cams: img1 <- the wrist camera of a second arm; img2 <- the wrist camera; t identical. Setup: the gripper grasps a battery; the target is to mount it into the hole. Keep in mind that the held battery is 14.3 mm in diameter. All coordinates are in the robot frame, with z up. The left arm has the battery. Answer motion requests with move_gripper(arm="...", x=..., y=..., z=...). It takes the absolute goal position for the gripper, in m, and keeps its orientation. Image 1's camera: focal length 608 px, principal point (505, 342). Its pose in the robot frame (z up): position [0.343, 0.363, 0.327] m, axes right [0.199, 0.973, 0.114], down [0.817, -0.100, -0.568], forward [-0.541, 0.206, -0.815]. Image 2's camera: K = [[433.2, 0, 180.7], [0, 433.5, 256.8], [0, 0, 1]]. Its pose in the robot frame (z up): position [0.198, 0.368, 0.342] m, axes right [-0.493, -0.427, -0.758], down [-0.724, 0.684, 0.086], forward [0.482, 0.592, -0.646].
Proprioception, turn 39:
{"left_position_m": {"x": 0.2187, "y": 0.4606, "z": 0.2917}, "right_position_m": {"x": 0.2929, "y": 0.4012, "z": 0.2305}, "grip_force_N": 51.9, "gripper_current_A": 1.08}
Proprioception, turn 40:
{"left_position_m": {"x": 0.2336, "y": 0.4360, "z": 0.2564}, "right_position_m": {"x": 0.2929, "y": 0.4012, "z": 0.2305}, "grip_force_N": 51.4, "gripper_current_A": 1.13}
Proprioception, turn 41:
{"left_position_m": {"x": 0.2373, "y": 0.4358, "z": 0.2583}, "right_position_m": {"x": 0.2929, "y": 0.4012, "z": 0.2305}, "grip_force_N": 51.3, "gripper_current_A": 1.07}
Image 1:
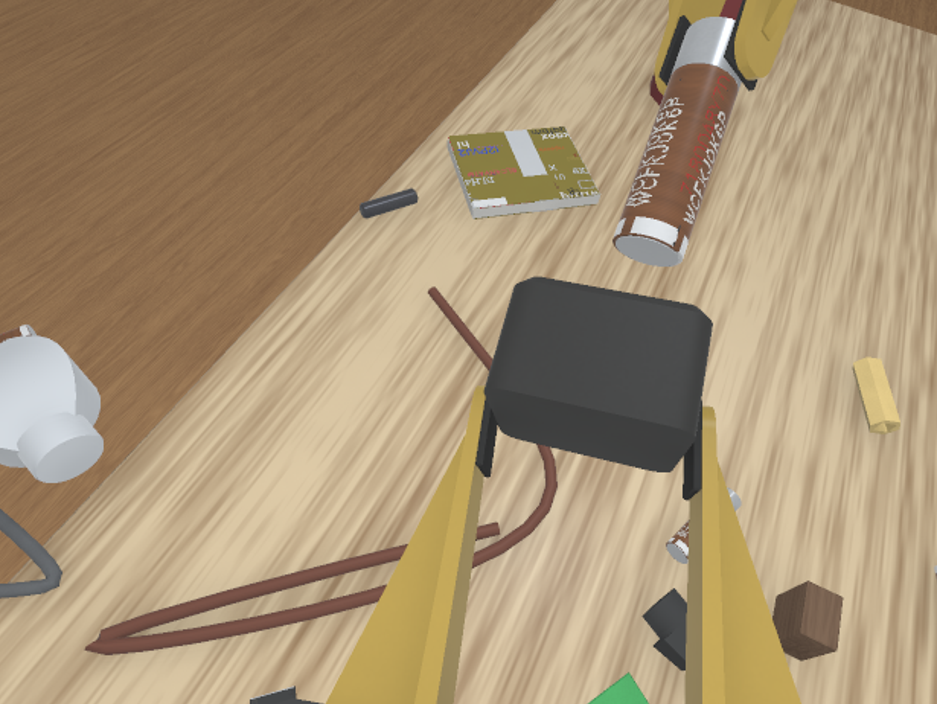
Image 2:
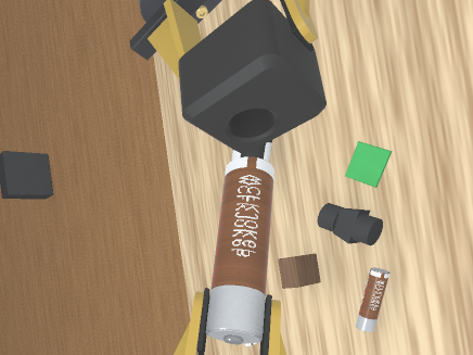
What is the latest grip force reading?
51.3 N

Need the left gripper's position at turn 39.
{"x": 0.2187, "y": 0.4606, "z": 0.2917}

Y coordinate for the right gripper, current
0.4012
